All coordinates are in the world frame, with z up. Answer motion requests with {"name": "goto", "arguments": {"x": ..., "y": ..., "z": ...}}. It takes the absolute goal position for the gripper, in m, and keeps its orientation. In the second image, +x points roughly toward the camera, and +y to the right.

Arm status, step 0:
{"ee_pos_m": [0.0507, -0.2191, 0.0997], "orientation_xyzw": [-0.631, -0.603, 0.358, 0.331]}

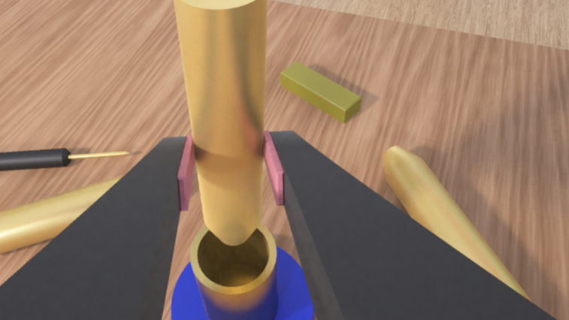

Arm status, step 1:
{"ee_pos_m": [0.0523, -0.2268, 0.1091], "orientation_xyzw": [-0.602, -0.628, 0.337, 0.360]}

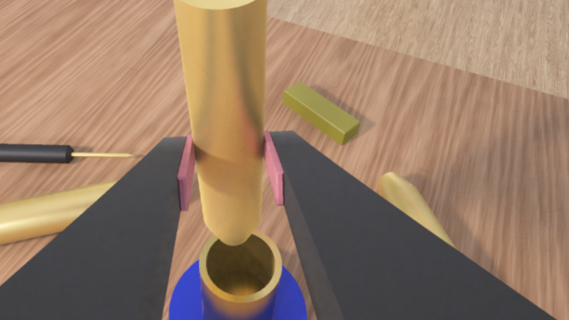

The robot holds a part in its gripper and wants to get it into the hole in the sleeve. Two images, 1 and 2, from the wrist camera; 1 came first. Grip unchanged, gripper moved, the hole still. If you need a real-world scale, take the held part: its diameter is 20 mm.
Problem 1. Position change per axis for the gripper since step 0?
[0.0016, -0.0077, 0.0094]
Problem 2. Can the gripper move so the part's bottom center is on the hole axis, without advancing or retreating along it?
{"name": "goto", "arguments": {"x": 0.0593, "y": -0.2243, "z": 0.1091}}
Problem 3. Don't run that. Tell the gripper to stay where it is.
{"name": "goto", "arguments": {"x": 0.0523, "y": -0.2268, "z": 0.1091}}
